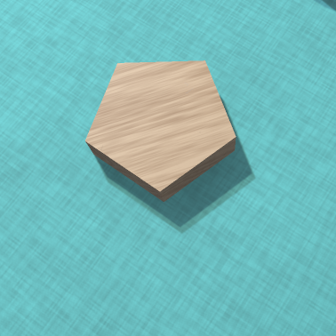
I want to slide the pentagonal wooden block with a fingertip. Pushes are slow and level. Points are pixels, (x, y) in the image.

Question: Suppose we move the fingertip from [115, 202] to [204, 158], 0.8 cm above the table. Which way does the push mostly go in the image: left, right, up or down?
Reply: right

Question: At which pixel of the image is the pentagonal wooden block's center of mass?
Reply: [162, 124]

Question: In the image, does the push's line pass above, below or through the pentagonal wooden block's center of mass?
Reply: Below it

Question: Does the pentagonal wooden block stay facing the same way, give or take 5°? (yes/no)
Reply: no
